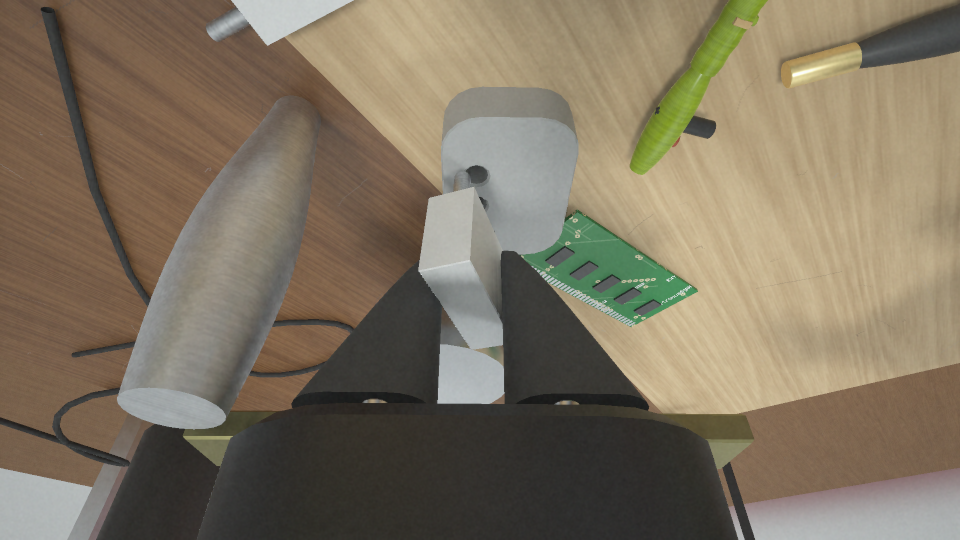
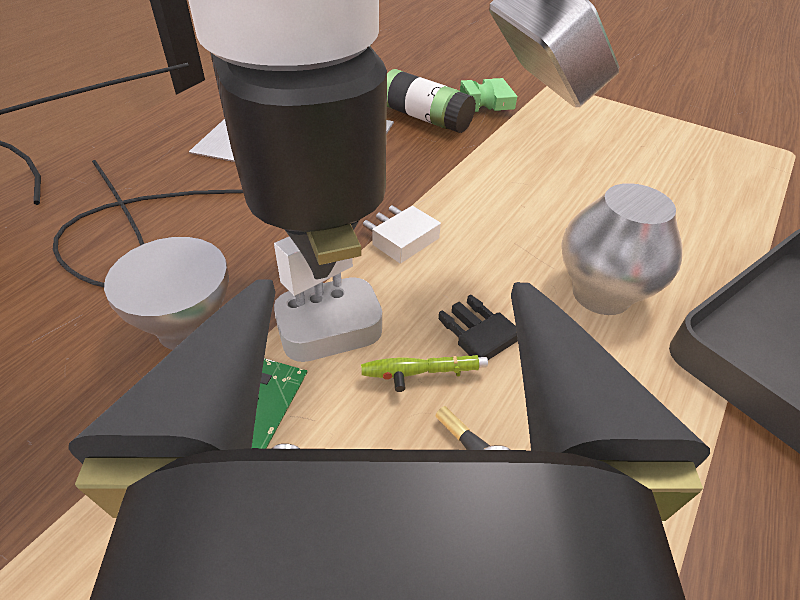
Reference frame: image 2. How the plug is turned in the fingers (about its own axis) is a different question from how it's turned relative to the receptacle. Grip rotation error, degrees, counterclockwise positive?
+20°
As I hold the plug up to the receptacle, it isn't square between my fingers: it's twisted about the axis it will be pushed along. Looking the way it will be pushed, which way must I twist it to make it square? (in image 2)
Clockwise
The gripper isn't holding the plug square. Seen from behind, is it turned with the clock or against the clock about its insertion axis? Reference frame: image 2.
It's turned against the clock.
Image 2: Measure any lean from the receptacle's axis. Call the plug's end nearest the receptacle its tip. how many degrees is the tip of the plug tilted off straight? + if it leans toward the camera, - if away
+2°
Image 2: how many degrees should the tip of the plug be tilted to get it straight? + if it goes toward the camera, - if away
-2°
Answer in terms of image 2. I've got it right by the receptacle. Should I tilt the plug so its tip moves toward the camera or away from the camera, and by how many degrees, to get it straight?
Tip away from the camera, 2°
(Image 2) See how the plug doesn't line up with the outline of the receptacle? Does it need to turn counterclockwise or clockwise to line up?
clockwise
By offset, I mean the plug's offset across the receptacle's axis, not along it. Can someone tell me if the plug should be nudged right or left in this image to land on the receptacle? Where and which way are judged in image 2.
It should be nudged left.
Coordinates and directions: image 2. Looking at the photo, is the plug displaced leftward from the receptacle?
No
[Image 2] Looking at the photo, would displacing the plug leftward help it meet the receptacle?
Yes
